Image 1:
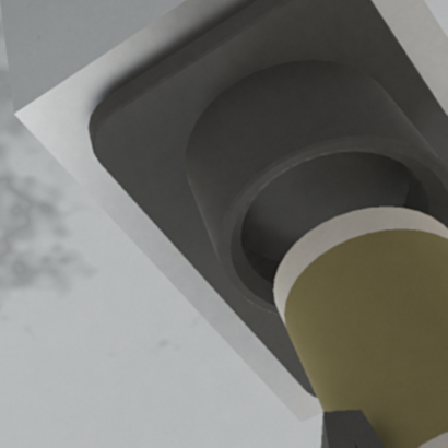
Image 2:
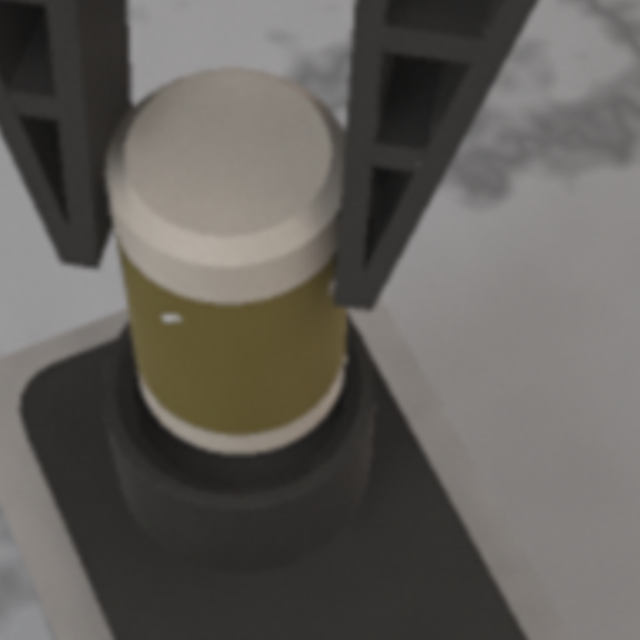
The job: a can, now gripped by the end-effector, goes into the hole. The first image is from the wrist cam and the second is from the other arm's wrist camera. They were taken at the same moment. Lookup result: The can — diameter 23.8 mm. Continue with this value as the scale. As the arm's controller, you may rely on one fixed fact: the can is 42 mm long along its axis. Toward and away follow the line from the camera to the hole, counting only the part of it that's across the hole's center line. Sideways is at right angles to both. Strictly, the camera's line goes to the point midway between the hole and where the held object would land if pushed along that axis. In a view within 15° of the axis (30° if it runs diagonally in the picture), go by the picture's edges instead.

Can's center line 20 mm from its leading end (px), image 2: (236, 278)
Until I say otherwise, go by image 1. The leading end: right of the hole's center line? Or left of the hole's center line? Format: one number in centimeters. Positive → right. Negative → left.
0.02
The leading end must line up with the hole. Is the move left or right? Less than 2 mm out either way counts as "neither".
neither
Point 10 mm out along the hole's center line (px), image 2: (235, 342)
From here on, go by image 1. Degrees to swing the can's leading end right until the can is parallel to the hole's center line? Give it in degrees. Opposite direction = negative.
1
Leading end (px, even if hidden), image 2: (242, 371)
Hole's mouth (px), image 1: (339, 235)
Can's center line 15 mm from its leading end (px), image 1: (410, 354)
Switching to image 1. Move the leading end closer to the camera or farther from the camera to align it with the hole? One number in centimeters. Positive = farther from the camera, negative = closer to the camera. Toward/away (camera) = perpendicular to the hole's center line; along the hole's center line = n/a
-0.14
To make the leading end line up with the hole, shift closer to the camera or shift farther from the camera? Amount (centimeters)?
0.14 cm closer
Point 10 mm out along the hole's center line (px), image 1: (368, 287)
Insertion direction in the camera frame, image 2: [0.02, 0.46, 0.89]
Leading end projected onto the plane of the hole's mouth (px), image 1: (344, 241)
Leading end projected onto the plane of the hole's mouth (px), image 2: (243, 392)
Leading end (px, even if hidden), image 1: (360, 268)
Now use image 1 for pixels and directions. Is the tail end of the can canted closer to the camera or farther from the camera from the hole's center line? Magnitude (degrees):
1° closer
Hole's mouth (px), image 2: (238, 383)
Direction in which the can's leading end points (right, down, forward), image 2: [0.02, 0.48, 0.88]
